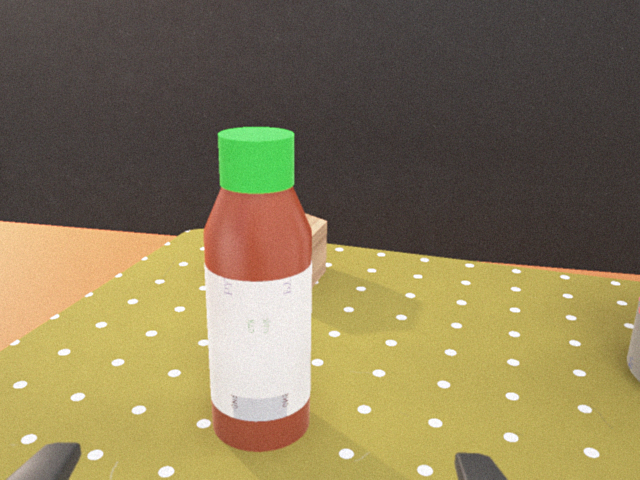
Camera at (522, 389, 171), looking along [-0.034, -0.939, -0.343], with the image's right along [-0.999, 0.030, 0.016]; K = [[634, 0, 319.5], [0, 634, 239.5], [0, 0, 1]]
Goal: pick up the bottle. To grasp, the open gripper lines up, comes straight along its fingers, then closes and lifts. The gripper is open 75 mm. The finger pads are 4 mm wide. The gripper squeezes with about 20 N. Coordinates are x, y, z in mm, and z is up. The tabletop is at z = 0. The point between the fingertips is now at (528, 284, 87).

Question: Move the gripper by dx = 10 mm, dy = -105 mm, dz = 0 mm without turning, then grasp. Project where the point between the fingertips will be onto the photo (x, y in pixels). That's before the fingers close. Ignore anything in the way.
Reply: (253, 260)

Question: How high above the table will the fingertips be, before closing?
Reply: 87 mm

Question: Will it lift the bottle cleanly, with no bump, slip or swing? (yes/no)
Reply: no

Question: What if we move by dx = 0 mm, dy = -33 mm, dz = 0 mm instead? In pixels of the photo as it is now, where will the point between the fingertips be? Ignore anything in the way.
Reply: (273, 367)

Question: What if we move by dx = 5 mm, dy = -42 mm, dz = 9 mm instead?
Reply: (256, 317)
